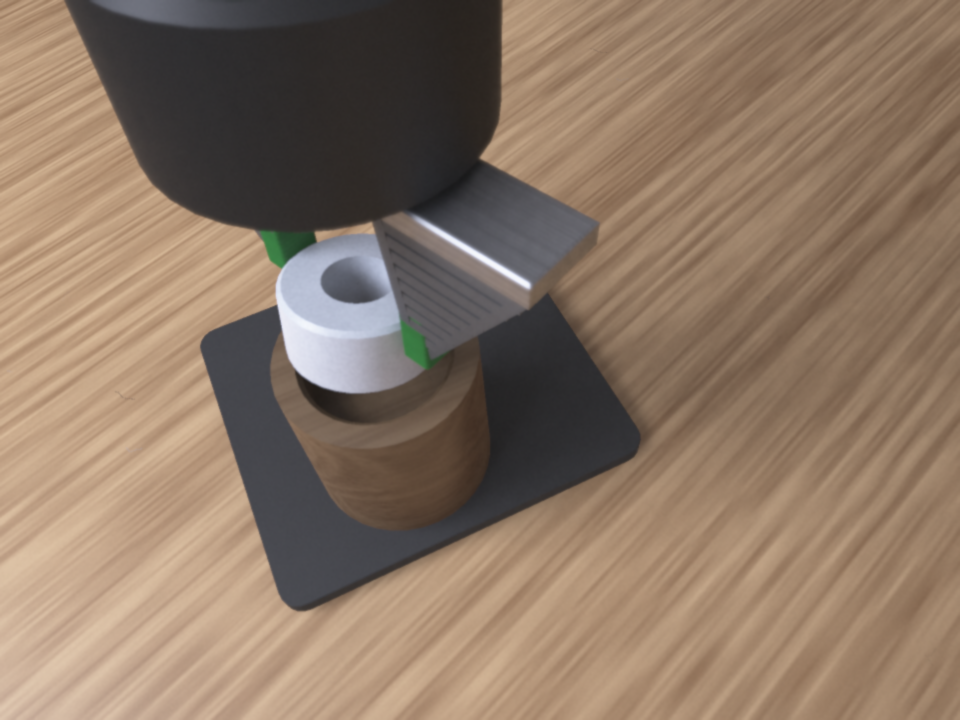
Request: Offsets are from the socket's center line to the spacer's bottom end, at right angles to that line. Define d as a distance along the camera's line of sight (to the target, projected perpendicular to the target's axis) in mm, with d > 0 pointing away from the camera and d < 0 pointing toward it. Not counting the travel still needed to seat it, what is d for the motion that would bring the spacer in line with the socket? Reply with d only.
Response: -1.6

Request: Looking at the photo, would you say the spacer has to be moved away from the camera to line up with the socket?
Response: No

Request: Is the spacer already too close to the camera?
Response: No

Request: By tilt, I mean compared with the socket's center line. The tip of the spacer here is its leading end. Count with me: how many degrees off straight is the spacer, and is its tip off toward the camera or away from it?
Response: 9.7 degrees, toward the camera.

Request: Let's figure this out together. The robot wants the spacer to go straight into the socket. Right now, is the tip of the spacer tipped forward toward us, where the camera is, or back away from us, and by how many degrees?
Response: Forward toward us, 9.7 degrees.

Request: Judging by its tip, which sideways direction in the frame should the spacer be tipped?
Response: Right

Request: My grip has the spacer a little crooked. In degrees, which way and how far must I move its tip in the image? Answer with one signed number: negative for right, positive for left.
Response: -9.3°

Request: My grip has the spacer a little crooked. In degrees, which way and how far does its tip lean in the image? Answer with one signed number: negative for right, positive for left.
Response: 9.3°

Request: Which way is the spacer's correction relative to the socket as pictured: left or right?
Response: Right

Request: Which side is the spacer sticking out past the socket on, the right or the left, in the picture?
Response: left
